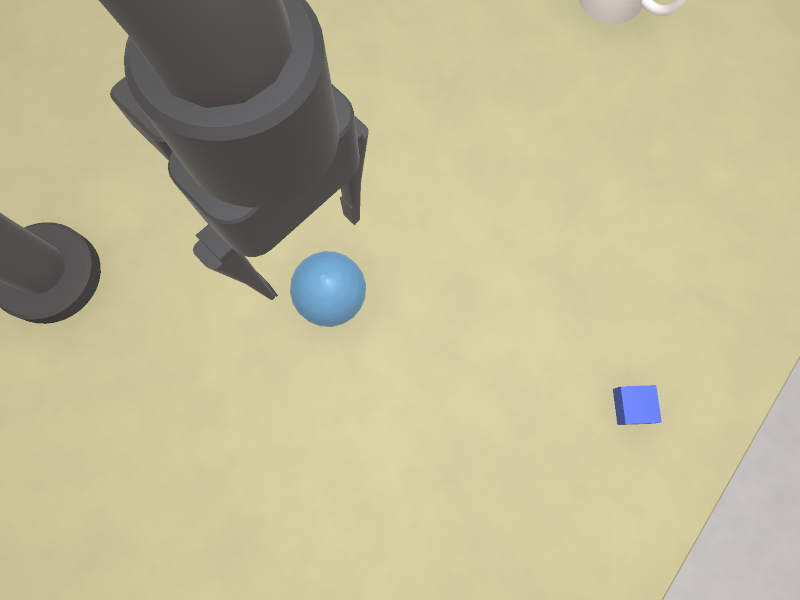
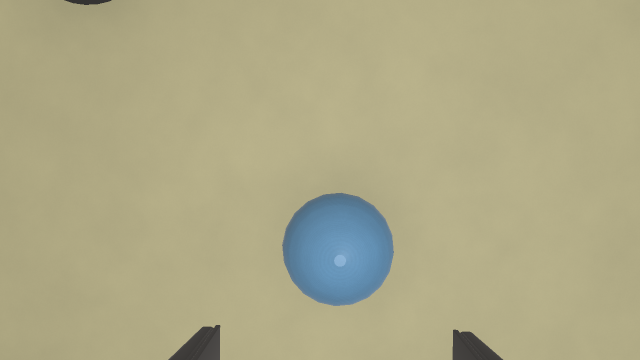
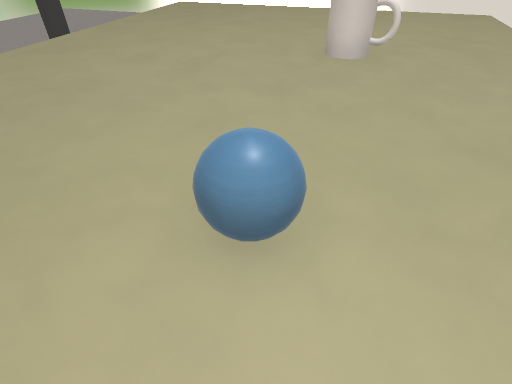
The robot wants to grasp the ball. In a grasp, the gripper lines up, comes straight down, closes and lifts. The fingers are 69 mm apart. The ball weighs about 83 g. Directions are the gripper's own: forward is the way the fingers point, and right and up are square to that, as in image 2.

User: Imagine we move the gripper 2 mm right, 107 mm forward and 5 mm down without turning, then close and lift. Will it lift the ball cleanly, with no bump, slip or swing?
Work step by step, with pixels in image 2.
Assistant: Open fingertips: (273, 269) and (394, 271)
Their height above the table: 37 mm
Way in: clear.
The fingers overlap it by 26 mm from their tips.
Width at the pads: 60 mm
Once gripped, the pads press on it about 15° from head-on.
Weight: about 83 g
Center of mass: (337, 247), 12 mm horizontally from the middle of where it's gripped
The pads can hold that.
Answer: Yes
